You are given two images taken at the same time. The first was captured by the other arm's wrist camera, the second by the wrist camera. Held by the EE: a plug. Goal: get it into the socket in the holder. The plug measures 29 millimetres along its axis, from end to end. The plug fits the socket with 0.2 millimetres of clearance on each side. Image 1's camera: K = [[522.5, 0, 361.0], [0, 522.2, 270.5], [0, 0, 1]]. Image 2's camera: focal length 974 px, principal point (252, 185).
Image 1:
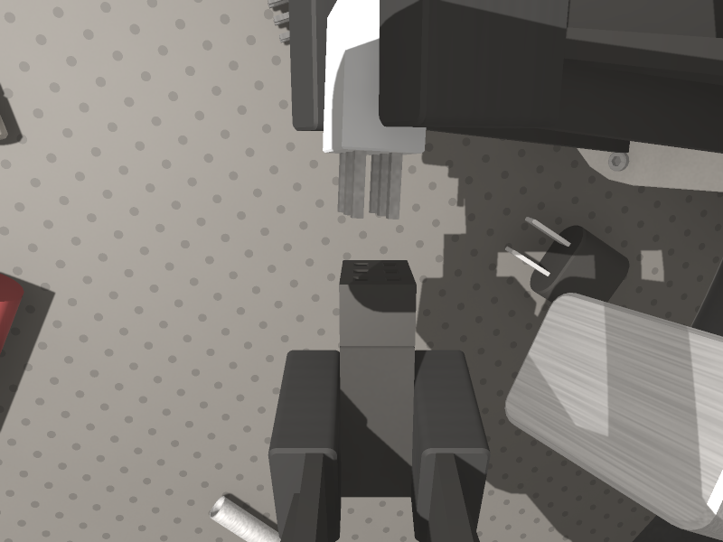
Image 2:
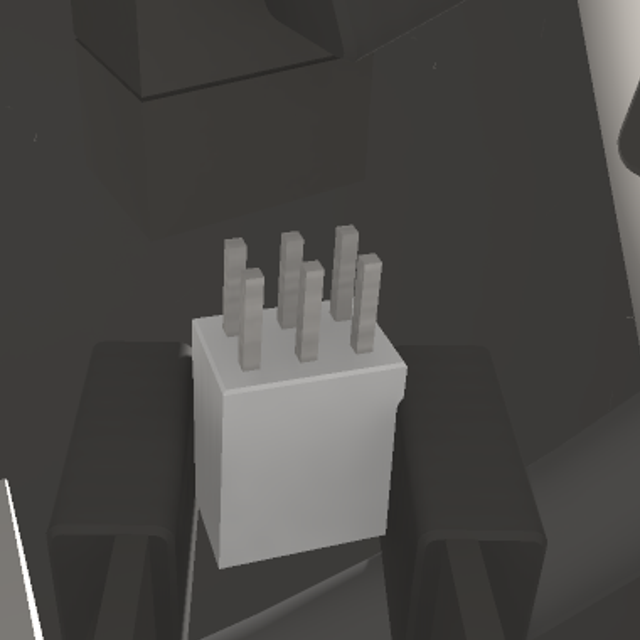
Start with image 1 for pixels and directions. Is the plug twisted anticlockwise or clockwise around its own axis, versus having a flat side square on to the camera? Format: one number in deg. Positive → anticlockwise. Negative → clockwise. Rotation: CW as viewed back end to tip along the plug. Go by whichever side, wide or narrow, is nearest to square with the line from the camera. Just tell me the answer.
13
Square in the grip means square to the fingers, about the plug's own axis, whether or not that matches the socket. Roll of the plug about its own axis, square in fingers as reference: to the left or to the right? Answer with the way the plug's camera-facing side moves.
Left
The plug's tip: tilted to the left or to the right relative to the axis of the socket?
Left
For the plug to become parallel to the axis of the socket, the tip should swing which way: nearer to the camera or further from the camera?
Further
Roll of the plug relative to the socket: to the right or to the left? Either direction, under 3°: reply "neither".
Right
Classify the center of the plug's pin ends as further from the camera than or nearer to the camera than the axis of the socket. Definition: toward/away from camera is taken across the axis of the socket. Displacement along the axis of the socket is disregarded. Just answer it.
Nearer
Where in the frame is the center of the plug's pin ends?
(366, 215)
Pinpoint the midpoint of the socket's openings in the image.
(376, 271)
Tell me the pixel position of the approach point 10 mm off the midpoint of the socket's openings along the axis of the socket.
(376, 211)
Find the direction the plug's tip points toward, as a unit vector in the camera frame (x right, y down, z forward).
[-0.04, 0.98, 0.18]
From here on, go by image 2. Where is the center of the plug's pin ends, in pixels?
(302, 250)
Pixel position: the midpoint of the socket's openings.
(223, 172)
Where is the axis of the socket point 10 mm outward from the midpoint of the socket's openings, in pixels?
(225, 283)
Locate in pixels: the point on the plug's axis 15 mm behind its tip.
(293, 394)
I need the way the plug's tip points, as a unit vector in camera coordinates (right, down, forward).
[0.03, -0.90, -0.44]
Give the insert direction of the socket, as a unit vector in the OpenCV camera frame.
[0.00, -0.87, -0.50]
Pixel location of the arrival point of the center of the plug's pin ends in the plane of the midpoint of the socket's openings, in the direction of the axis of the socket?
(305, 138)
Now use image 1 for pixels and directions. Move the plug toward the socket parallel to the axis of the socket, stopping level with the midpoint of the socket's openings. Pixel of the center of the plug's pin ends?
(366, 284)
